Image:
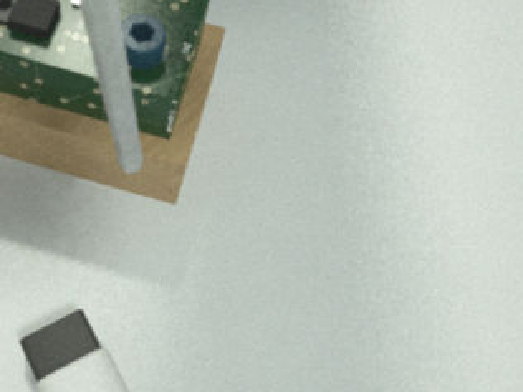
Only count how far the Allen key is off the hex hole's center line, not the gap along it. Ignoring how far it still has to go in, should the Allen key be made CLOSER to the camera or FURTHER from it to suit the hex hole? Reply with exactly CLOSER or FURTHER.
FURTHER
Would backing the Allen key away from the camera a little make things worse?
No
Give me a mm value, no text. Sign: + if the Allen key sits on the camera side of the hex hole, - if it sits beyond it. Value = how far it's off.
31
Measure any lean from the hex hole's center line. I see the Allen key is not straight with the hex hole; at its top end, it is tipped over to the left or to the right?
It is tipped to the left.
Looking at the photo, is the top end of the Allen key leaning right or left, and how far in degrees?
Left, 6°
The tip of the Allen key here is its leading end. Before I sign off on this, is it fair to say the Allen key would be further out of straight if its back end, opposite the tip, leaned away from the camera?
No
